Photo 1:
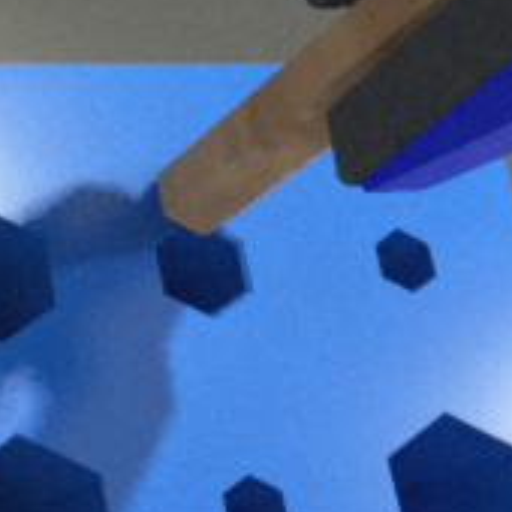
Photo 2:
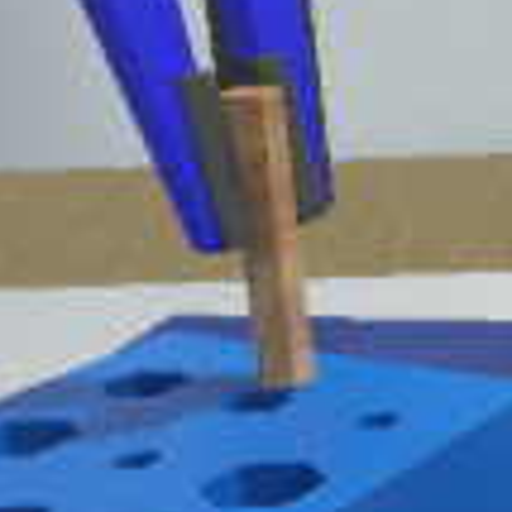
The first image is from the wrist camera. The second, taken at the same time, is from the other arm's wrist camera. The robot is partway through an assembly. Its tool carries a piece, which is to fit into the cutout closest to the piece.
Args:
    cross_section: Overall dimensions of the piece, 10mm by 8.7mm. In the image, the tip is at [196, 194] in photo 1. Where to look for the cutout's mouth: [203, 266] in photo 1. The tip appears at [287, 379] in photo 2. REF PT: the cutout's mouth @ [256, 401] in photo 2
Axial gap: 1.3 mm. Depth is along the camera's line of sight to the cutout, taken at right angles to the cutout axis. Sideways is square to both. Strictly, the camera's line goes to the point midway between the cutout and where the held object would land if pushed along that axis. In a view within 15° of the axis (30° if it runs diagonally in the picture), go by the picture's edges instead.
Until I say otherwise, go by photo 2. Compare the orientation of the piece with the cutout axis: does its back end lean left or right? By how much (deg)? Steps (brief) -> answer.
Tip at [287, 379]
50 mm back along its center line: [251, 95]
If it were straight, that would be at [251, 95]
The difference has a component of 0.0 px right
At about 6.26 px/mm, that's 0.0 / 6.26 = 0.0 mm
Its back end leans asin(0.0 / 50) = 0° that way
Final answer: 0°
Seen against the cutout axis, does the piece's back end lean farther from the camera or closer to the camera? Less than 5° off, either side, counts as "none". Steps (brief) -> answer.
If it were straight, the piece would be seen about 72° from end-on
It's seen about 72° from end-on
Its back end leans 72 - 72 = 0°
Final answer: none
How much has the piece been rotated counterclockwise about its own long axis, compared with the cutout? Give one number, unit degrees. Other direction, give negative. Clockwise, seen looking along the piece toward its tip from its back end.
-2
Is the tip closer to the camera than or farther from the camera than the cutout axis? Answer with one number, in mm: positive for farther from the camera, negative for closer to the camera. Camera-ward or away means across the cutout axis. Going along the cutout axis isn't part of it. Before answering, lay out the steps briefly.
Photo 2: tip at [287, 379], cutout at [256, 401]
Photo 1: tip at [196, 194], cutout at [203, 266]
Let g be the gap along the axis, d the offset away from photo 2's camera, and s the offset to the right in photo 2
s ≈ 5.5 mm
In photo 2 it looks 3.2 mm out along the axis: 0.95 g + 0.33 d = 3.2
In photo 1 it looks -7.0 mm across the axis (down is positive): -0.97 d - 0.23 s = -7.0
Solving: g = 1.3 mm, d = 5.9 mm
Final answer: 5.9
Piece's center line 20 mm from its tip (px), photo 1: [320, 97]
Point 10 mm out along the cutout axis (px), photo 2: [249, 346]
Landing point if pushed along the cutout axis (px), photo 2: [287, 386]
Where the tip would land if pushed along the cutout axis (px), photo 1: [189, 200]
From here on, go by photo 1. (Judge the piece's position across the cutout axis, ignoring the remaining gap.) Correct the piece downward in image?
Yes
